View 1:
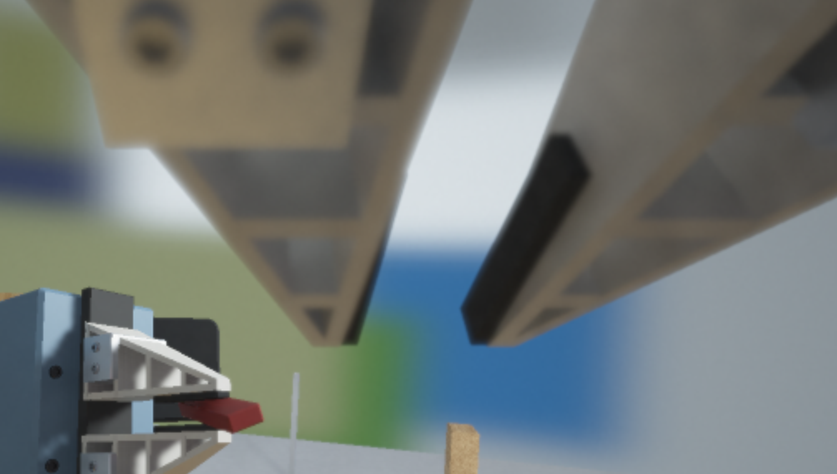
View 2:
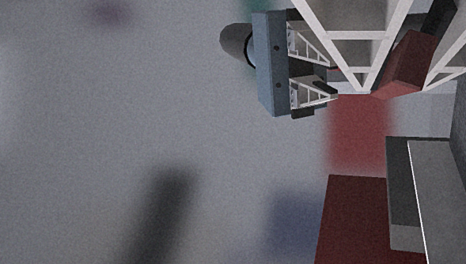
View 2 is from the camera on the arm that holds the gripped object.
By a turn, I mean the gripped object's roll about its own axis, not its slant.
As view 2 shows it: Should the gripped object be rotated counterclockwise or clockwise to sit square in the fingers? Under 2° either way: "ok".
counterclockwise
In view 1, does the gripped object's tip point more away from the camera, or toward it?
toward
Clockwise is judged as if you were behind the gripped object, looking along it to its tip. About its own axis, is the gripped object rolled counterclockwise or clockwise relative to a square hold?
clockwise
